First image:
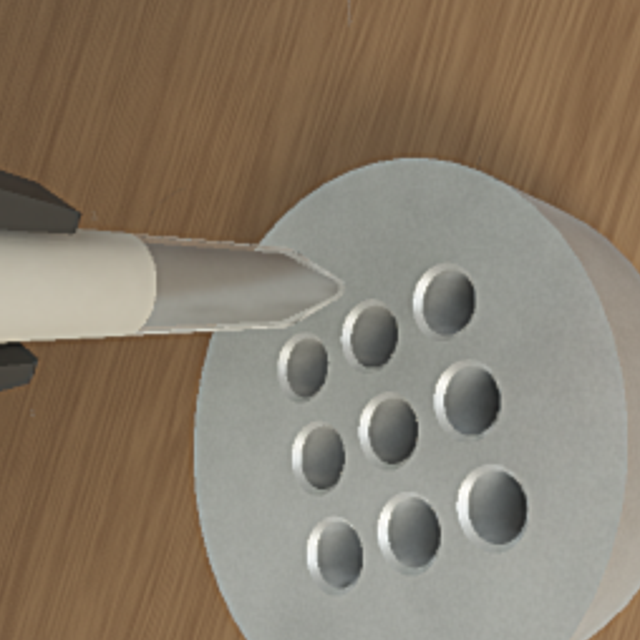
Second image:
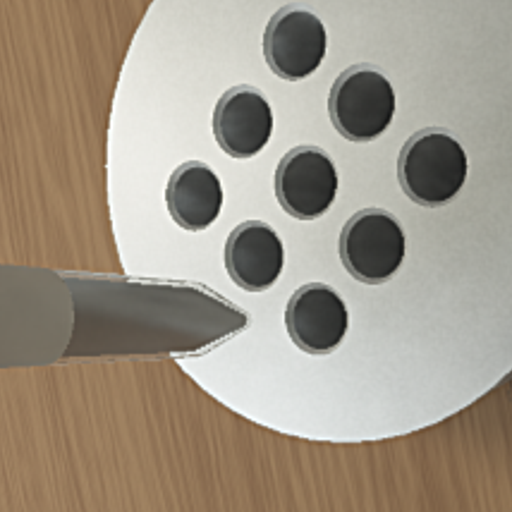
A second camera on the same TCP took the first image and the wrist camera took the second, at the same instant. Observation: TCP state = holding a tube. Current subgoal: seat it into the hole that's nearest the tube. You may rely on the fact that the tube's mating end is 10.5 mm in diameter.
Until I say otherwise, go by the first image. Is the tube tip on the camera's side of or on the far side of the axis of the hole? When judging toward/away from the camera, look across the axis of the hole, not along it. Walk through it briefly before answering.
The first image: tip at [337, 288], hole at [444, 301]
The second image: tip at [245, 320], hole at [316, 319]
Let g be the gap along the axis, d the offset away from the first image's camera, and s the offset downward in the first image
s ≈ 0.6 mm
In the first image it looks 14.9 mm out along the axis: 0.64 g + 0.77 d = 14.9
In the second image it looks 10.2 mm out along the axis: 0.55 g - 0.81 d + 0.2 s = 10.2
Solving: g = 21.1 mm, d = 1.9 mm
Answer: far side
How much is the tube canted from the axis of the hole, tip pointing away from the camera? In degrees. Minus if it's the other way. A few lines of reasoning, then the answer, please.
Tip at [337, 288]
30 mm back along its center line: [107, 284]
If it were straight, that would be at [99, 250]
The difference has a component of 11.8 px towards the camera
At about 5.53 px/mm, that's 11.8 / 5.53 = 2.1 mm
Its back end leans asin(2.1 / 30) = 4° that way, so its tip points away from the camera
Answer: 4
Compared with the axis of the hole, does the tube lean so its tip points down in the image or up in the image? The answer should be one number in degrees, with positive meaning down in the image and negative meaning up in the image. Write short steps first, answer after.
Tip at [337, 288]
30 mm back along its center line: [107, 284]
If it were straight, that would be at [99, 250]
The difference has a component of 31.8 px down in the image
At about 9.93 px/mm, that's 31.8 / 9.93 = 3.2 mm
Its back end leans asin(3.2 / 30) = 6° that way, so its tip points up in the image
Answer: -6
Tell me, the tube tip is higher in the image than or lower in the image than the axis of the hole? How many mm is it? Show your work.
Tip at [337, 288], hole at [444, 301]
Gap along the axis ≈ 21.1 mm
Pushed straight in, it lands at [435, 303]
Its miss has a component of 3.4 px down in the image
Scale that way ≈ 5.77 px/mm
Offset = 3.4 / 5.77 = 0.6 mm
Answer: lower, 0.6 mm
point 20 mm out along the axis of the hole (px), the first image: [353, 286]
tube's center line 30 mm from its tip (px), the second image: [27, 316]
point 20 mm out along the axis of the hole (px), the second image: [242, 327]
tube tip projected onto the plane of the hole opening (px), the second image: [323, 313]
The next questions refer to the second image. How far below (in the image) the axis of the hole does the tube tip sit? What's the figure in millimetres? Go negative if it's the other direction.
-1.0
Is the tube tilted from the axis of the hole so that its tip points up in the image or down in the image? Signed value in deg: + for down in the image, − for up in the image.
5
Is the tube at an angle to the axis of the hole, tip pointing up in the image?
no
